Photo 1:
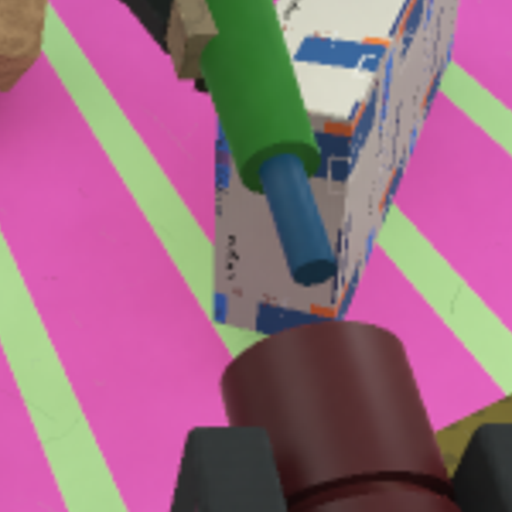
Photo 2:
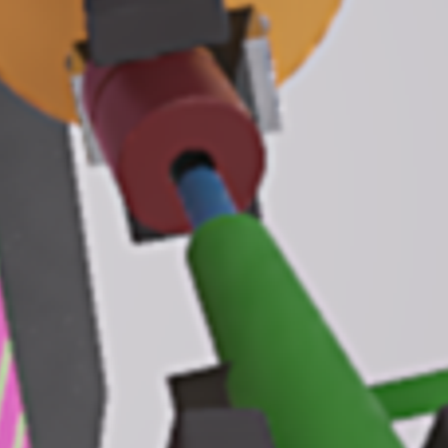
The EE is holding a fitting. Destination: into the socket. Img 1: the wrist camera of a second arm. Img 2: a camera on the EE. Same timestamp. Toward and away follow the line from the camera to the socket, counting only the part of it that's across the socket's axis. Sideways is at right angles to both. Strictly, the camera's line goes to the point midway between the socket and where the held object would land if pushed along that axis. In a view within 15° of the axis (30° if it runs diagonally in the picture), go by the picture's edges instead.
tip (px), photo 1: [314, 273]
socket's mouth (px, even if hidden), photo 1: [310, 368]
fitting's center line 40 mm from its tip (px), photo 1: [232, 23]
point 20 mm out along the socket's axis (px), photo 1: [264, 213]
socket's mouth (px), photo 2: [192, 169]
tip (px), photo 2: [199, 187]
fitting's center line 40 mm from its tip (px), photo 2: [291, 385]
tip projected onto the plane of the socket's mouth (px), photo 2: [174, 142]
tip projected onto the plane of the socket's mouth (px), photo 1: [346, 373]
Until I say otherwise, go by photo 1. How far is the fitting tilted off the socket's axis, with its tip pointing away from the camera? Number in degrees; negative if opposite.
-1
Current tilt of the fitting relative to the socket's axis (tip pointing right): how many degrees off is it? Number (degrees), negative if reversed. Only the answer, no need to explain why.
+1
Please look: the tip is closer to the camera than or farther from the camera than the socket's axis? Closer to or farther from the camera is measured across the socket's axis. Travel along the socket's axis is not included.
farther
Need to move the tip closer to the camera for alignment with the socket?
yes
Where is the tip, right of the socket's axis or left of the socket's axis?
right
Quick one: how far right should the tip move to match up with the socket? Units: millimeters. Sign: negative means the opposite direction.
-3.3
